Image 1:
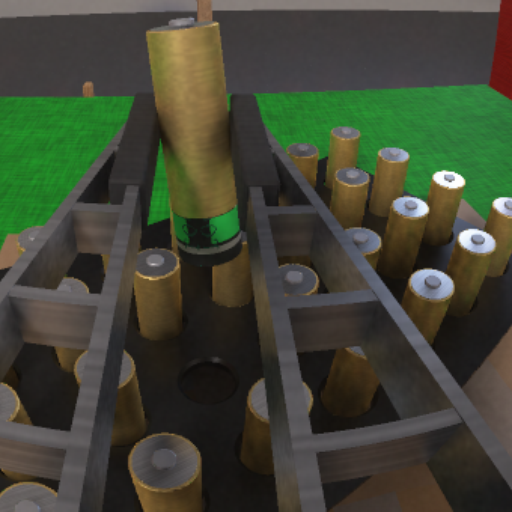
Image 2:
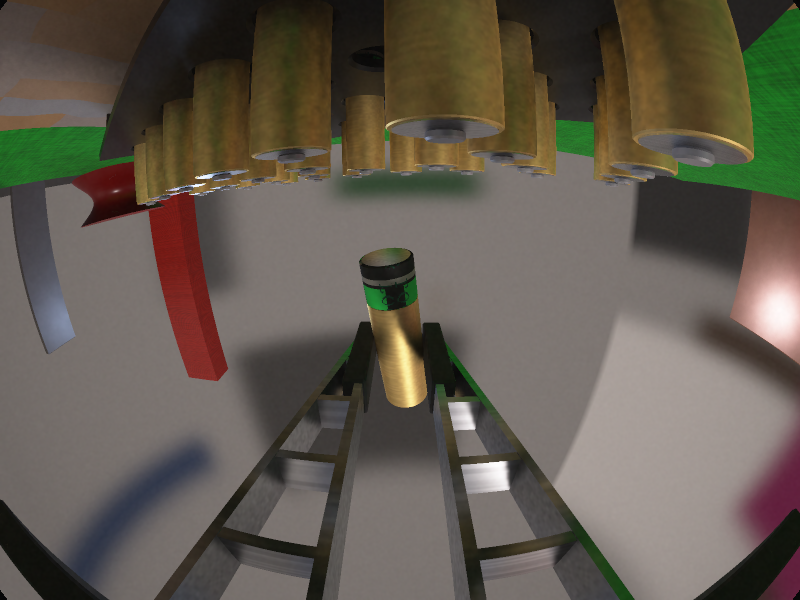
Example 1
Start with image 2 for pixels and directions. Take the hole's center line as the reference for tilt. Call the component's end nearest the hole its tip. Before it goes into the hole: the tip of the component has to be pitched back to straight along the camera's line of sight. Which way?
Away from the lens
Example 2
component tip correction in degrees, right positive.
6
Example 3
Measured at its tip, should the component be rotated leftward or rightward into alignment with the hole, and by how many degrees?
Rightward, 6°
